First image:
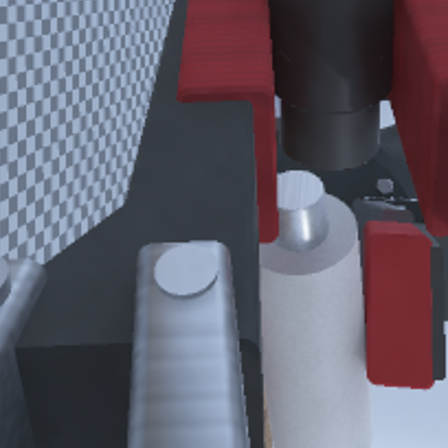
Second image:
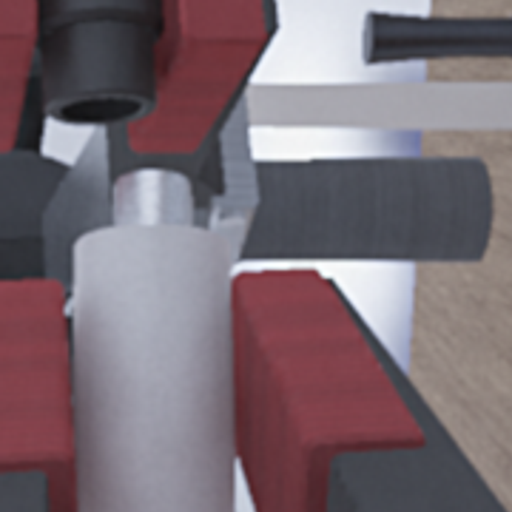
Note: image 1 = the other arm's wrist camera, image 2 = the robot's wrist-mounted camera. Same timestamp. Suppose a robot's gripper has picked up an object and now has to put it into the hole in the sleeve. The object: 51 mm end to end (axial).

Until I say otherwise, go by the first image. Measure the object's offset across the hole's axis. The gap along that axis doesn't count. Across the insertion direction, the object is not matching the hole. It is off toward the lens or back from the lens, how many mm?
Back from the lens, 3.8 mm.

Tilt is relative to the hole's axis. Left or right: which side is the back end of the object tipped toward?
Right

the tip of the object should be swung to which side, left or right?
right

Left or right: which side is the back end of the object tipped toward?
Right

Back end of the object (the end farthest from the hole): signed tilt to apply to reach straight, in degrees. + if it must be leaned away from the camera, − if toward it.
-6°

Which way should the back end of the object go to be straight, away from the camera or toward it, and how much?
Toward the camera, 6 degrees.

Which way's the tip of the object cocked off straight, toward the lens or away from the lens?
Toward

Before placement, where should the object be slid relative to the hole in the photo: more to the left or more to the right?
It should be slid more to the right.

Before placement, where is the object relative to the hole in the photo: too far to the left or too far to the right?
It's too far to the left.

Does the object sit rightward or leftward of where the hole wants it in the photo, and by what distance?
Leftward, 5.0 mm
